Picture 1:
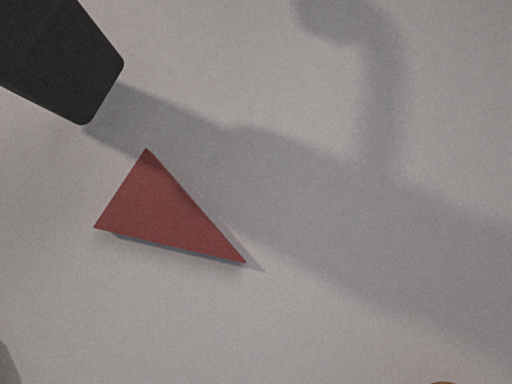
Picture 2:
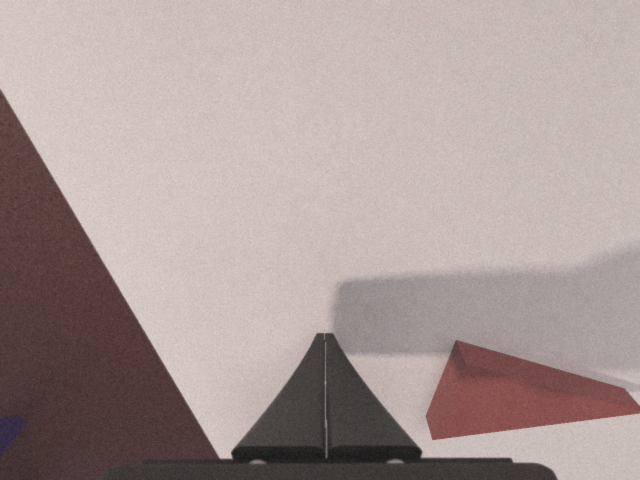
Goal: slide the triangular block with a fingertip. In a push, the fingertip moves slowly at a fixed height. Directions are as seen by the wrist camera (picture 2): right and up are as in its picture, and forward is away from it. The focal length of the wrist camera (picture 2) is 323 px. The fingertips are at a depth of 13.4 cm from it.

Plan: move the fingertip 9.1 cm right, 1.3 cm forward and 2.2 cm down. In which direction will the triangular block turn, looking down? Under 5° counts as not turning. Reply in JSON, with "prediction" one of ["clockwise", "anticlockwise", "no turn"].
{"prediction": "clockwise"}

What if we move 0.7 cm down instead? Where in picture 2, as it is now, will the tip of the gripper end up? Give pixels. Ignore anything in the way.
(324, 354)

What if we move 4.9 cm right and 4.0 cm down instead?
(442, 433)

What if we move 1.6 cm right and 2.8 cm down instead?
(363, 405)
